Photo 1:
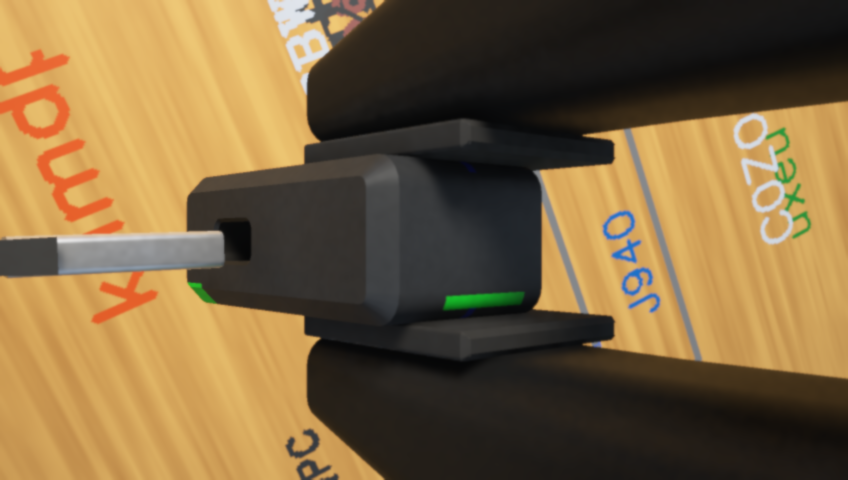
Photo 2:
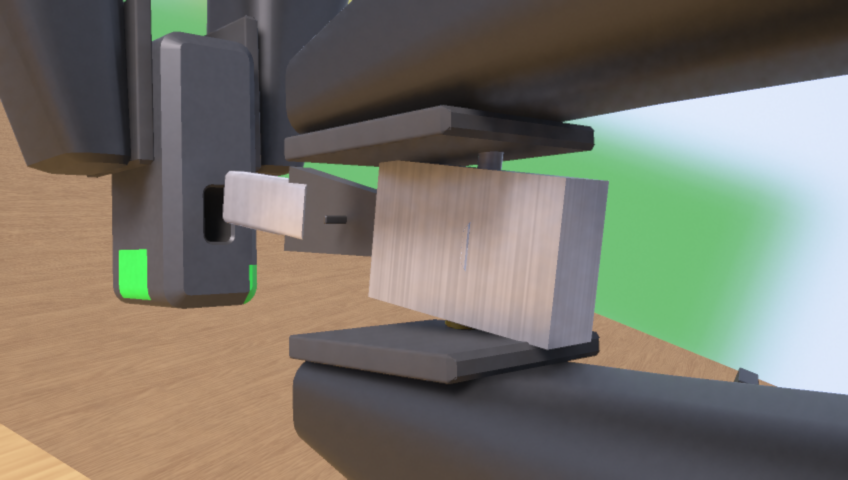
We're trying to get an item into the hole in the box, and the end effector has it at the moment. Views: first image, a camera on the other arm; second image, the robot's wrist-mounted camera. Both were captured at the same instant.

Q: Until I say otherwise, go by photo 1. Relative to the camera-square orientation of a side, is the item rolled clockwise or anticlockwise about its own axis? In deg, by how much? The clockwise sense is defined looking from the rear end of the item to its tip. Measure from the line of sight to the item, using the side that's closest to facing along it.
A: Clockwise, 1°
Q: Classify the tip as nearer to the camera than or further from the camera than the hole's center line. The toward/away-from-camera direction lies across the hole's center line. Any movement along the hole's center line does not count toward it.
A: Nearer
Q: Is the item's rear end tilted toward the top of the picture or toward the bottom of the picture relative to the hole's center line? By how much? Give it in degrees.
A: Down, 2°
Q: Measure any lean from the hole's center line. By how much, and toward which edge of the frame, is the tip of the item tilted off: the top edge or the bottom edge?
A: 2° toward the top edge
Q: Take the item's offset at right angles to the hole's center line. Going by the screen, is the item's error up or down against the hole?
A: The error is down on the screen.
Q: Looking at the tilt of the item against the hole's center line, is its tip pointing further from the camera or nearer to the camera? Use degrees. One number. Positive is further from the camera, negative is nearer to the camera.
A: -9
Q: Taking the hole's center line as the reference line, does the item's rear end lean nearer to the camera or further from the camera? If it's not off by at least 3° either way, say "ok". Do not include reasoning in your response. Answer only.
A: Further
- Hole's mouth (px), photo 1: (231, 241)
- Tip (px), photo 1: (213, 249)
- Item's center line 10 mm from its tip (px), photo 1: (81, 254)
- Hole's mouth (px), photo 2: (219, 214)
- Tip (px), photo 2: (235, 197)
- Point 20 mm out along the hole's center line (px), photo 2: (320, 205)
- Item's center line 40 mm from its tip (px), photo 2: (506, 249)
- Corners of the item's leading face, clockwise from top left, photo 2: (225, 170), (247, 171), (244, 222), (222, 222)
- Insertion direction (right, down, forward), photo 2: [-0.68, 0.02, 0.73]
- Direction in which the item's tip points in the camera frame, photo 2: [-0.70, -0.14, 0.70]
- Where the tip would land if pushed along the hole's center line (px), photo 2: (223, 198)
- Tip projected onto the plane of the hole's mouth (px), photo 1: (242, 248)
